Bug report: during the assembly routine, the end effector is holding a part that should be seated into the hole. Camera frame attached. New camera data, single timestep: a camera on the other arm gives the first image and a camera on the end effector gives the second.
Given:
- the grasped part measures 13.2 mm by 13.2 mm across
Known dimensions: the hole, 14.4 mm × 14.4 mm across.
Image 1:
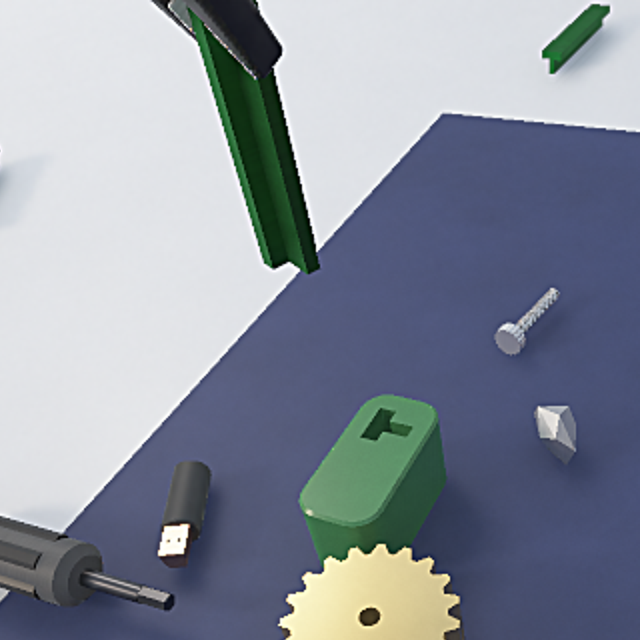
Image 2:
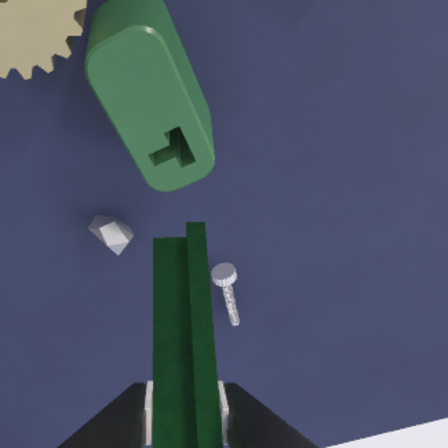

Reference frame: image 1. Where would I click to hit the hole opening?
(390, 427)
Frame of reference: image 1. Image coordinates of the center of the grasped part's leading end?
(299, 261)
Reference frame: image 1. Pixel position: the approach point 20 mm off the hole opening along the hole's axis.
(380, 379)
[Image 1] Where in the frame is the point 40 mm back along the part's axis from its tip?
(257, 100)
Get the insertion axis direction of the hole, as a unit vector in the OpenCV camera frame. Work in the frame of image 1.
[0.08, 0.67, 0.74]
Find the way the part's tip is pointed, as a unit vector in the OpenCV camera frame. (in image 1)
[0.08, 0.67, 0.74]
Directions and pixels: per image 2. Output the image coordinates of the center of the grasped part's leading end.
(178, 243)
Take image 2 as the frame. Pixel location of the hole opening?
(169, 152)
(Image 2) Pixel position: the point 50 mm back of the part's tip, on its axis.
(184, 398)
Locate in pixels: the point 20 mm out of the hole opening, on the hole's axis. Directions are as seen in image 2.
(170, 186)
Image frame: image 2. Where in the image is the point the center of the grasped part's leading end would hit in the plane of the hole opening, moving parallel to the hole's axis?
(173, 108)
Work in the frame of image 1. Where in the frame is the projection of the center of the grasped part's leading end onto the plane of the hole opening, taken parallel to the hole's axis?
(348, 449)
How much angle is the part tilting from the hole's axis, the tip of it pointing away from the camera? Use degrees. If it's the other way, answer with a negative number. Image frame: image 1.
0
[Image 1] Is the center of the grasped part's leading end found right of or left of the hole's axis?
left
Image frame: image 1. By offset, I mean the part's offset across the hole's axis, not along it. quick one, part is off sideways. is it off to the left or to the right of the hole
to the left
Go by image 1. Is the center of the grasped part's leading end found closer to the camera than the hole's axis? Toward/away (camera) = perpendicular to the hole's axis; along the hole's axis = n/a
yes
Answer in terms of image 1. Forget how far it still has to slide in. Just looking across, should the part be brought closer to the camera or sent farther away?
farther away
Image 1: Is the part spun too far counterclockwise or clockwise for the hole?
Clockwise
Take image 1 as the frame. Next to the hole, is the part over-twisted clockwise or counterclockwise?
clockwise
